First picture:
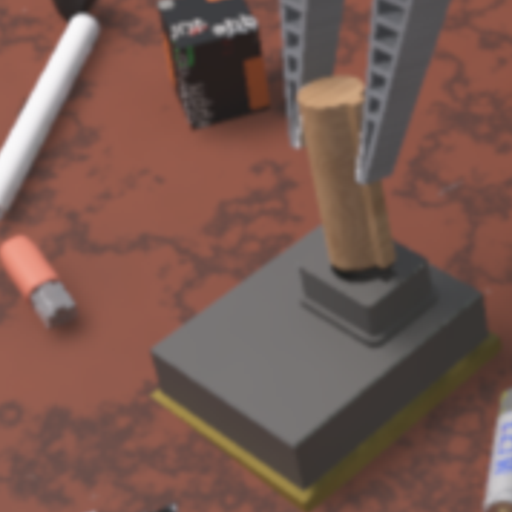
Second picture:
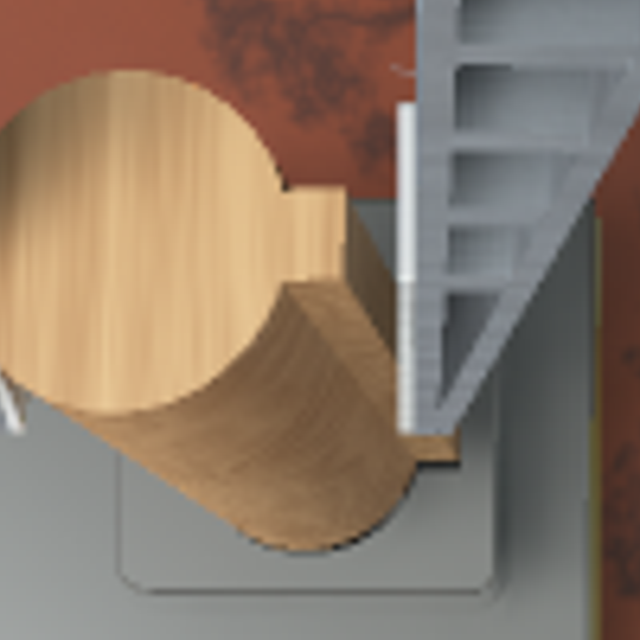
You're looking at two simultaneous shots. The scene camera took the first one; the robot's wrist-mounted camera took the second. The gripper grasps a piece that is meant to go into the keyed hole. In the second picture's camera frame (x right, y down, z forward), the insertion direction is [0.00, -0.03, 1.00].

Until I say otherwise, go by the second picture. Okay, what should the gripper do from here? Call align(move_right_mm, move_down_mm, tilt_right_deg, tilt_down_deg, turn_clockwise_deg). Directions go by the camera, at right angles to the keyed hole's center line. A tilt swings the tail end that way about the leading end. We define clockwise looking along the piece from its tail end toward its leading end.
align(0.0, 0.0, 8, 5, 0)

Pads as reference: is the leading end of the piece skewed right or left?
right

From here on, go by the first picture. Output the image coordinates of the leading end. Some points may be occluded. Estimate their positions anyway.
(361, 251)

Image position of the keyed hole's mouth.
(362, 261)

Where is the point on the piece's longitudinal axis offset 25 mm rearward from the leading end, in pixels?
(349, 191)

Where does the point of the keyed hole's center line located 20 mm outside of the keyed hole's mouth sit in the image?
(355, 218)

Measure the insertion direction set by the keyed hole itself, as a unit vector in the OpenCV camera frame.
[0.08, 0.83, 0.55]

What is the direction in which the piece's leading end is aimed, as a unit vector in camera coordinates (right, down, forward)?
[0.13, 0.91, 0.40]

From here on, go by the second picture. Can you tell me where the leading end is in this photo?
(305, 433)

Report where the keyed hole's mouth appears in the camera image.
(307, 438)

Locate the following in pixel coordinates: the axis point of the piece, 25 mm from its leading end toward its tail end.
(249, 376)

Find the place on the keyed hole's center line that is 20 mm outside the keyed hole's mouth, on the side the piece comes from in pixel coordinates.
(297, 415)

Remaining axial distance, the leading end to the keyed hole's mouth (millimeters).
4.5 mm

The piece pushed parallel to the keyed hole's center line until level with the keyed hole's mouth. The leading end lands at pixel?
(307, 438)

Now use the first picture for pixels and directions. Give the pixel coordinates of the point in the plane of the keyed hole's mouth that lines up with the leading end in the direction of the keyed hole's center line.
(362, 261)
